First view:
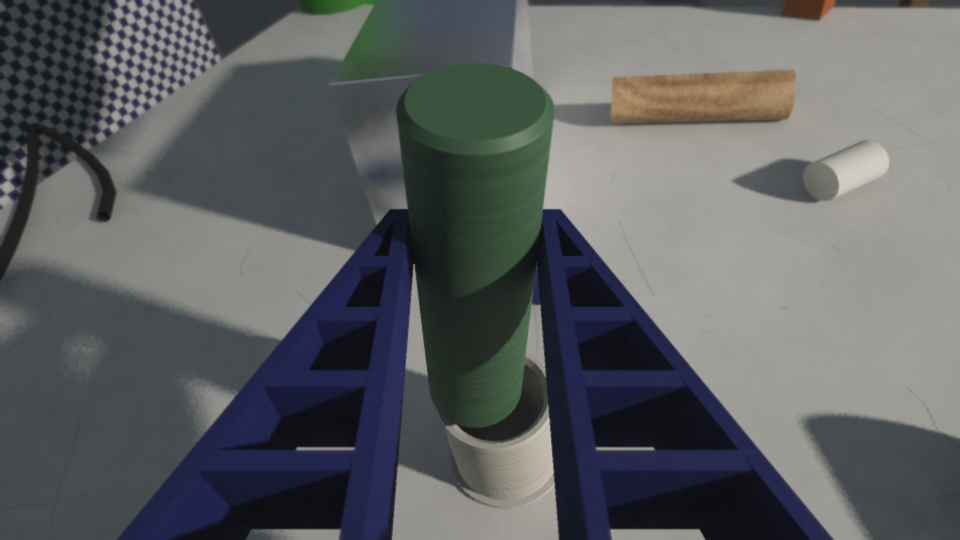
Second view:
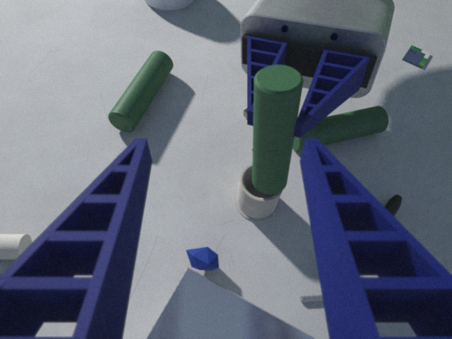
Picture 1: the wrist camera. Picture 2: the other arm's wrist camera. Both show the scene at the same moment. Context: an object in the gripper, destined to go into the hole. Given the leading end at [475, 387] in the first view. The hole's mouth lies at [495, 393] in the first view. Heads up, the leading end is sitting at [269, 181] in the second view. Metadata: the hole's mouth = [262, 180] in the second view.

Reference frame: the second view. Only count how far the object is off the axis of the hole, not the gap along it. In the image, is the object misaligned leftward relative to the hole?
No

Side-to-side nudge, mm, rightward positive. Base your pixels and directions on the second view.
-5.2 mm

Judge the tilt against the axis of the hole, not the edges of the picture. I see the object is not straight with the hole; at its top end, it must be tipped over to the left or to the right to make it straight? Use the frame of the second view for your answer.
It must be tipped to the right.

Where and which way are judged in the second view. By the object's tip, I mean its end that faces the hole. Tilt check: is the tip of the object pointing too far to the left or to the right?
right

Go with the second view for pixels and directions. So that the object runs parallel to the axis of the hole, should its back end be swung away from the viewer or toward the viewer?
Toward

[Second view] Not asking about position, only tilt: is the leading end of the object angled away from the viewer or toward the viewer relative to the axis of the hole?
Toward

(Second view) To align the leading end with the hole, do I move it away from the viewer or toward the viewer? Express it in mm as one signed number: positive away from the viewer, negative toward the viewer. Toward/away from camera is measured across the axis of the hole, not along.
+0.6
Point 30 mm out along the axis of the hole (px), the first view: [481, 327]
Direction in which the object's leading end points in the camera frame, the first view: [0.00, 0.67, 0.74]
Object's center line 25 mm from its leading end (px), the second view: [271, 159]
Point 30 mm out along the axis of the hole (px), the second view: [268, 159]
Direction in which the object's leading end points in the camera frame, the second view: [0.05, 0.62, 0.78]
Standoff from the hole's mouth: 3.9 mm
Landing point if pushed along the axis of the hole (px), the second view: [268, 183]
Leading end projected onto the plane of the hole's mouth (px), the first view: [477, 394]
